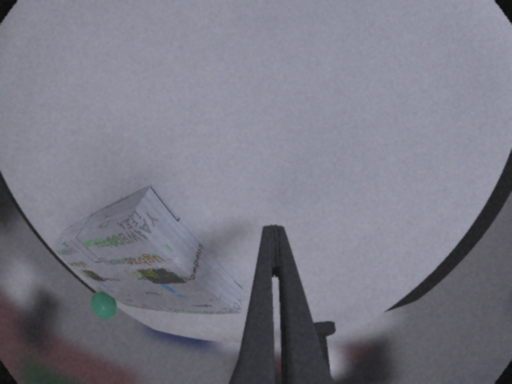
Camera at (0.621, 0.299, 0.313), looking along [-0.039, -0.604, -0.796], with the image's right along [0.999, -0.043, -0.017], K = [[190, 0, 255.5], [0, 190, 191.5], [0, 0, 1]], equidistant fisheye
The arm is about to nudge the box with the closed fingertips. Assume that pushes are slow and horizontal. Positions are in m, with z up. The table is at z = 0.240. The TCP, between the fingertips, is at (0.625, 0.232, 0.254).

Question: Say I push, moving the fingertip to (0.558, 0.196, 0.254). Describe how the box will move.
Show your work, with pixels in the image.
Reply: The push goes from (272, 231) to (170, 264).
In the image, it goes mostly left.
The center of mass is at (130, 272).
The push's line passes through the center of mass.
Pushing left, through the center of mass, slides it with almost no turn.
Answer: It slides along with almost no turn.

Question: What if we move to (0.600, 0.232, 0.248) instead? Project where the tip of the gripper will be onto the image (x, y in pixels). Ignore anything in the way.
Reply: (222, 221)
